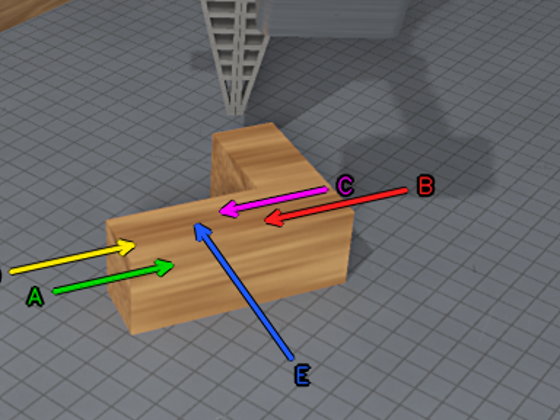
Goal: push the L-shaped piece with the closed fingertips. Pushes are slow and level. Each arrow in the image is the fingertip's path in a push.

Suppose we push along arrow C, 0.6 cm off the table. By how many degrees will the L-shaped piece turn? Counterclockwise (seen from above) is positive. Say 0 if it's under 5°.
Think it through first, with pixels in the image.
The push goes from [325, 189] to [223, 211].
In the image, it goes mostly left.
The center of mass is at [240, 230]. Projected to the push's height, it's at [239, 251].
The push's line passes above the center of mass.
Pushing left, above the center of mass, turns it counterclockwise.
Answer: 30
